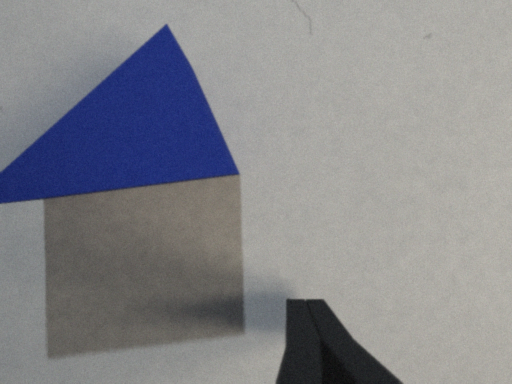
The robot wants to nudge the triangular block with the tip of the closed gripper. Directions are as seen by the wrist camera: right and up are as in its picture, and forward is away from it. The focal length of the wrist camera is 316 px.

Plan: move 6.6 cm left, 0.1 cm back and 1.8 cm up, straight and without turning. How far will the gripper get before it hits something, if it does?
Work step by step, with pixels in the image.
Path of the gripper's tip: (304, 325) to (99, 269)
Height above the table: 1.0 cm to 1.0 cm
Nothing is in the way.
Answer: All the way

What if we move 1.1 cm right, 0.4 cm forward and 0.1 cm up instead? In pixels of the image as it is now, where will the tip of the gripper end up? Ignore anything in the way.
(335, 317)
